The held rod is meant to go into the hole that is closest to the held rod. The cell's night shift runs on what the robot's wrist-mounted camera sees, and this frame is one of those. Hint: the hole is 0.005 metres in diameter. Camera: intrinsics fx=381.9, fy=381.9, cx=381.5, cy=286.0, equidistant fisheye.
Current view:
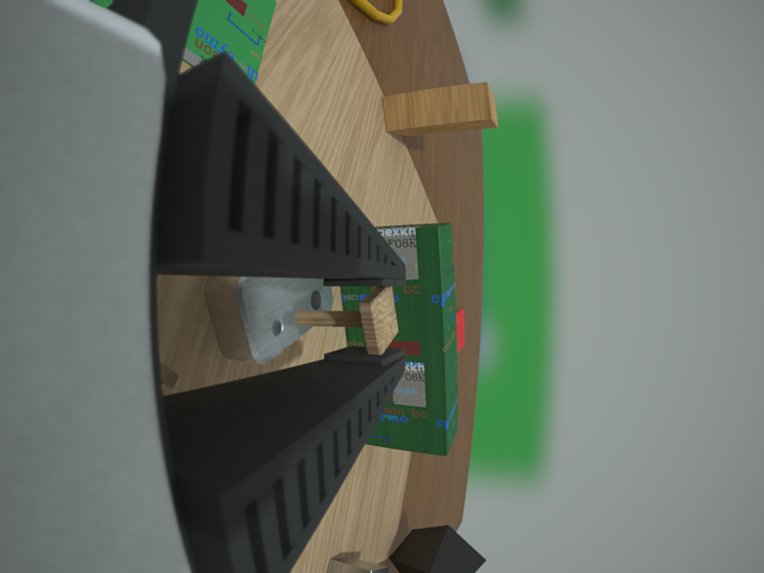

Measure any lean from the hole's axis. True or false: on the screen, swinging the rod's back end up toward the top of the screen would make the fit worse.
True
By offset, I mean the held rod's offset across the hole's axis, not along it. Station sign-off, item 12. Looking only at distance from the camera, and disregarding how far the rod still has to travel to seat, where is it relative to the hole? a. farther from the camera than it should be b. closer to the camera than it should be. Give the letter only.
a
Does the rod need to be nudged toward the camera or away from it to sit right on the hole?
Toward it
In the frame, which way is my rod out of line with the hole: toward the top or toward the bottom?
top
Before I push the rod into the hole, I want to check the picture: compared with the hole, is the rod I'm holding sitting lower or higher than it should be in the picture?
higher
